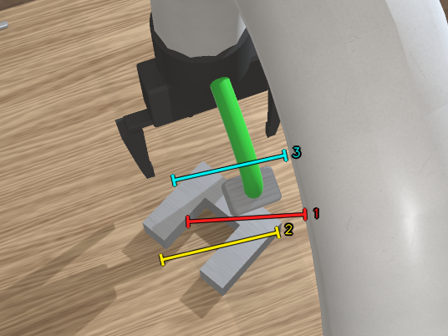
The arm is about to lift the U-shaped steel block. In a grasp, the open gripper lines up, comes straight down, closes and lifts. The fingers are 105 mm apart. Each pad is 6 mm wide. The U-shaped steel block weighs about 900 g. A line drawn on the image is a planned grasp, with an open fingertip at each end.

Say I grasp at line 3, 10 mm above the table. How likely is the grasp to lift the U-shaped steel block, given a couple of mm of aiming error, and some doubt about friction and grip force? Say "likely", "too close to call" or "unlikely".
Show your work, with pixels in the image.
Open fingertips: (173, 180) and (285, 155)
Way in: clear.
The fingers overlap it by 12 mm from their tips.
They meet a corner or a slope.
That's too steep for friction to hold.
Answer: unlikely
